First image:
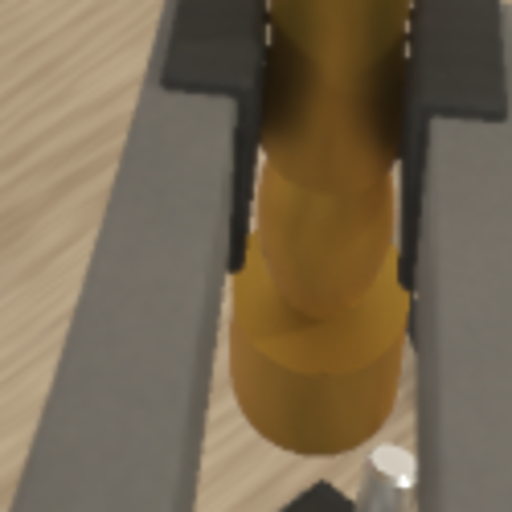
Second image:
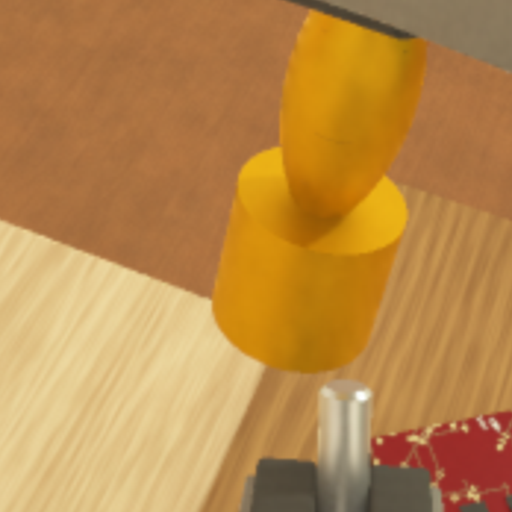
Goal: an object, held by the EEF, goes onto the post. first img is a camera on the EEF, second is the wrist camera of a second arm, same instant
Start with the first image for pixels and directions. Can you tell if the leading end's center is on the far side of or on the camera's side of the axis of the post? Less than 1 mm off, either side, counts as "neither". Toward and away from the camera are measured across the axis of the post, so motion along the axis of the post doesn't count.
Camera's side

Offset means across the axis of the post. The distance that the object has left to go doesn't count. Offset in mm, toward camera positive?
3.7 mm

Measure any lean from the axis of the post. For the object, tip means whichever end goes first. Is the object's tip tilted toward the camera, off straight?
No.

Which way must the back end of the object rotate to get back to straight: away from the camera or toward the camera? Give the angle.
Away from the camera, 27.8°

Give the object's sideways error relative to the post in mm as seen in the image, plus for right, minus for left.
-8.3 mm

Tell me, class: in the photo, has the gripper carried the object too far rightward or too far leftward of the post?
It has carried it too far leftward.

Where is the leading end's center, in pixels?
[314, 371]

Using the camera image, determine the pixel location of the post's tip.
[393, 460]

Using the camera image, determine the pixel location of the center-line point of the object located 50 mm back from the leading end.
[338, 14]

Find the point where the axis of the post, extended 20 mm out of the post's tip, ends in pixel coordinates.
[437, 261]

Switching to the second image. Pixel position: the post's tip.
[346, 386]

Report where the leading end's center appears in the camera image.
[290, 315]

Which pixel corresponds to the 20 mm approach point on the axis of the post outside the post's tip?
[354, 184]

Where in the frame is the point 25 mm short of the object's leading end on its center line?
[351, 90]

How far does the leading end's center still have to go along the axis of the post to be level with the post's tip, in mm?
8.9 mm

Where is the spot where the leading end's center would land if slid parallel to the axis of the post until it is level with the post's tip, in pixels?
[287, 409]

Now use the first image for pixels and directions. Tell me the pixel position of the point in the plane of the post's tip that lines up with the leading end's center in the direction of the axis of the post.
[296, 459]

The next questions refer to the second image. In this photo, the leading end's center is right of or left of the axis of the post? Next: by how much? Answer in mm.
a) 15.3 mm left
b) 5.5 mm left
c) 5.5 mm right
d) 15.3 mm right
b
